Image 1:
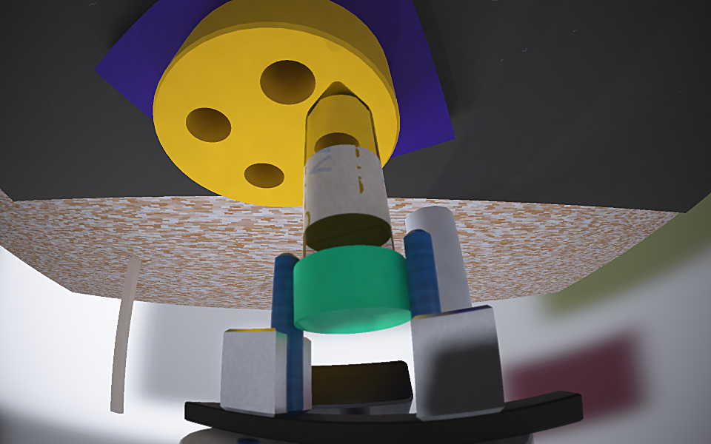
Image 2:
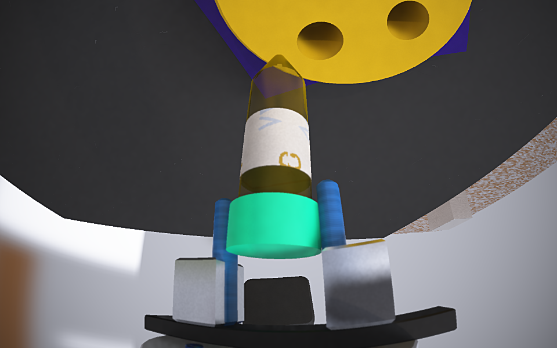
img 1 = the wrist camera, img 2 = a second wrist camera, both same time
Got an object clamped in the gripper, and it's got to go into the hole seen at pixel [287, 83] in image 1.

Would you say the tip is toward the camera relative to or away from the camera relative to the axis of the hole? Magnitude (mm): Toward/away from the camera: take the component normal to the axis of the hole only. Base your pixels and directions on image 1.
Toward, 8 mm

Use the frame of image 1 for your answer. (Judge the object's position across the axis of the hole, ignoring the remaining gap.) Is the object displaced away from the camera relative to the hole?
No

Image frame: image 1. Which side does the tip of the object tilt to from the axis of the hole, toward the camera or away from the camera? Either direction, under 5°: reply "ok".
ok

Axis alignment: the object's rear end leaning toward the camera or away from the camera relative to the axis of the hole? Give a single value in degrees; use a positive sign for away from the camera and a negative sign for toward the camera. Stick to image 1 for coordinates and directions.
-1

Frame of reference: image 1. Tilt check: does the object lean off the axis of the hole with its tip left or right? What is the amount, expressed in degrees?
Left, 1°

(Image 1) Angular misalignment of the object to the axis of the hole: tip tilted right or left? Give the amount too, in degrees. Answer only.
Left, 1°

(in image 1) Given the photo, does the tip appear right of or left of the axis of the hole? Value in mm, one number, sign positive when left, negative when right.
-22

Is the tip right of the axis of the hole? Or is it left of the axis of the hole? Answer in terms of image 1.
Right

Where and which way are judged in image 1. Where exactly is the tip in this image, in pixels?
(336, 87)

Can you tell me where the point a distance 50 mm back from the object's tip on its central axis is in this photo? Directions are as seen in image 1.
(343, 179)

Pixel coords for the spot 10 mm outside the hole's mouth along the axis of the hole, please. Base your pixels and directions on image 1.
(285, 96)

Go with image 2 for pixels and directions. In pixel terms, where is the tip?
(279, 59)

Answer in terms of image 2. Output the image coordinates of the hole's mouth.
(320, 41)

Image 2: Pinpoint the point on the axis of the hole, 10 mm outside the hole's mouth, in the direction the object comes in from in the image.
(322, 51)

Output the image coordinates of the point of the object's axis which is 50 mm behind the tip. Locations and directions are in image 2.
(276, 135)

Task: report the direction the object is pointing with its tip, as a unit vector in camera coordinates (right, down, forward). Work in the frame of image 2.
[0.02, -0.89, 0.46]

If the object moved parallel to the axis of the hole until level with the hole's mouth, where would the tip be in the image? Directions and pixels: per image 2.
(278, 47)

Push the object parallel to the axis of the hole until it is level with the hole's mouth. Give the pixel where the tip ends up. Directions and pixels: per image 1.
(336, 72)

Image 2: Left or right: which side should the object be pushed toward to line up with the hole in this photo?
right
